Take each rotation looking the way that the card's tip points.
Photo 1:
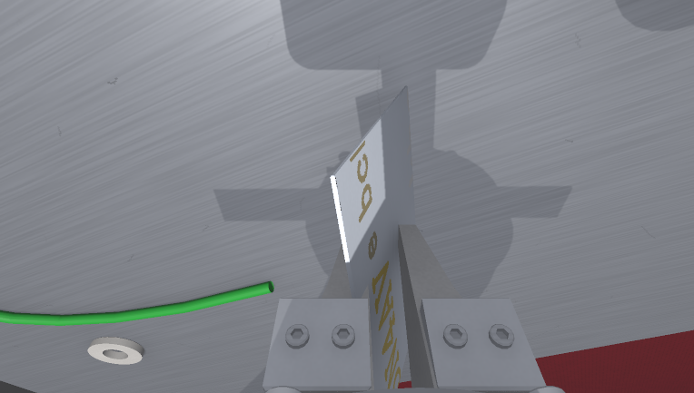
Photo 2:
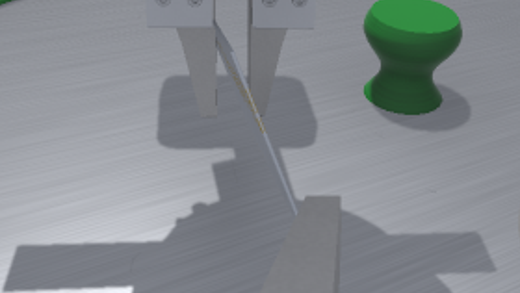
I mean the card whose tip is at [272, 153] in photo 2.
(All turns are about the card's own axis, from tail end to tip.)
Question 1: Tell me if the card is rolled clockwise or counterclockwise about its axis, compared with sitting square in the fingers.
Clockwise
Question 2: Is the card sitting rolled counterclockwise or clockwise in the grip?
Clockwise
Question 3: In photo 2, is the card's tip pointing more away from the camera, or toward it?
Toward
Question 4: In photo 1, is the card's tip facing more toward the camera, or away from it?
Away
